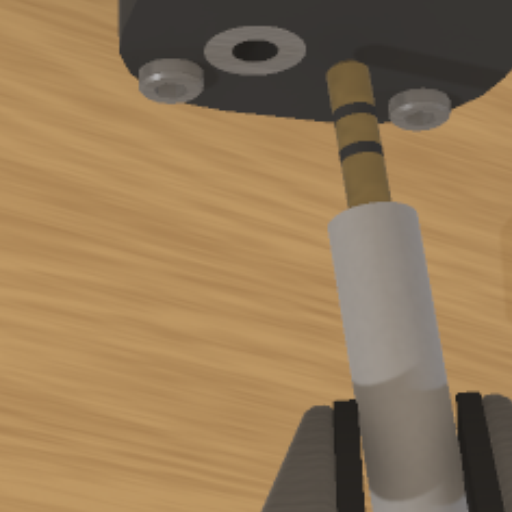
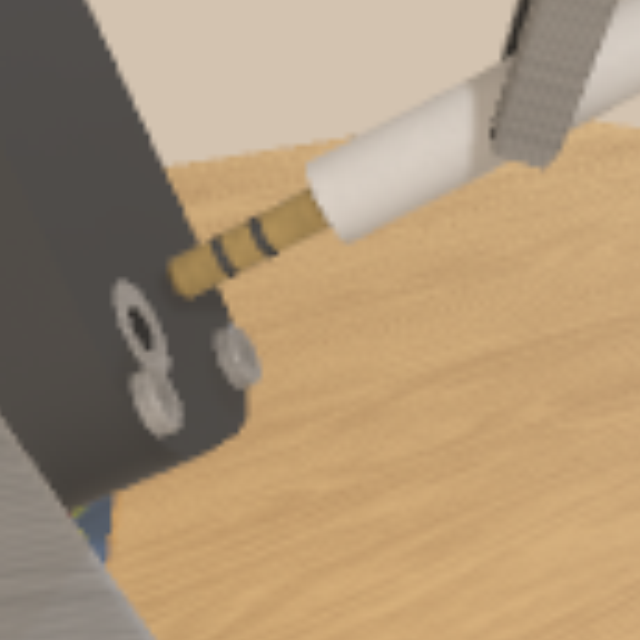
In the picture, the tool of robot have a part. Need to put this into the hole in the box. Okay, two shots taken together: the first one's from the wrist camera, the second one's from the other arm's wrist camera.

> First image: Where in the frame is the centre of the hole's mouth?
[255, 50]
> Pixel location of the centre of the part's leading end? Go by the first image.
[346, 67]
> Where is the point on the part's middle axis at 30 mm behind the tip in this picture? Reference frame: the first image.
[405, 412]
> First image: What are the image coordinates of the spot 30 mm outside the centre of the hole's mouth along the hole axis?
[271, 400]
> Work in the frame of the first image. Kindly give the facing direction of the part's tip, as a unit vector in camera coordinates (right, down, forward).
[-0.17, -0.91, 0.38]
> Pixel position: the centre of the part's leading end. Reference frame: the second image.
[175, 281]
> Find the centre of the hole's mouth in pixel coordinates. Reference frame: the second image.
[141, 329]
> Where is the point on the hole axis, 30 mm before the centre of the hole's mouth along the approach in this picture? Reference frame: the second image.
[484, 174]
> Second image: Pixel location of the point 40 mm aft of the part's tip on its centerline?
[624, 49]
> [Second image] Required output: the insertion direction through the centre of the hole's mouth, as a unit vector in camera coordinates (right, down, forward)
[-0.83, 0.42, 0.38]
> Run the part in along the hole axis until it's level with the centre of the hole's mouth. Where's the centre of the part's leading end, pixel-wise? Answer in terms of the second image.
[156, 290]
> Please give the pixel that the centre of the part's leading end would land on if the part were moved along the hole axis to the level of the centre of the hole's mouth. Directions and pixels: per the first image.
[345, 47]
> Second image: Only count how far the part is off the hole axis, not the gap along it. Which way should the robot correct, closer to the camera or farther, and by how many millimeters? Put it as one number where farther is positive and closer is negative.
-7.0 mm
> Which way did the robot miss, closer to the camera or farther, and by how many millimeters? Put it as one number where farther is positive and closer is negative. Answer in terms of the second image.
+7.0 mm
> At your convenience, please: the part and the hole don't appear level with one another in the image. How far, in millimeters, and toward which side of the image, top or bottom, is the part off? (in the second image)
Toward the top, 2.3 mm
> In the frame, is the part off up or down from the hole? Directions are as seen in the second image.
up
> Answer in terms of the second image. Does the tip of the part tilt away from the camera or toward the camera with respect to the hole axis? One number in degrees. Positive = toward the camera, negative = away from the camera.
4.5
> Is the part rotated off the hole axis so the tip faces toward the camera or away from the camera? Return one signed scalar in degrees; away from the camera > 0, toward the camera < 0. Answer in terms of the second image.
-4.5
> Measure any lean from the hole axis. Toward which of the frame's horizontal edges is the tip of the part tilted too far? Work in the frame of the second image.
Toward the bottom edge
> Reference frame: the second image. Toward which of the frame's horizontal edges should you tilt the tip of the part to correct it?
Toward the top edge
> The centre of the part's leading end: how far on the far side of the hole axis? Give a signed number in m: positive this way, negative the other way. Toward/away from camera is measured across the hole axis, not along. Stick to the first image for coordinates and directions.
0.0002
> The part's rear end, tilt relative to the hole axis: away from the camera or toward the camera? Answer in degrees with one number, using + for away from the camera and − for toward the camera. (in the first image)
-1.2
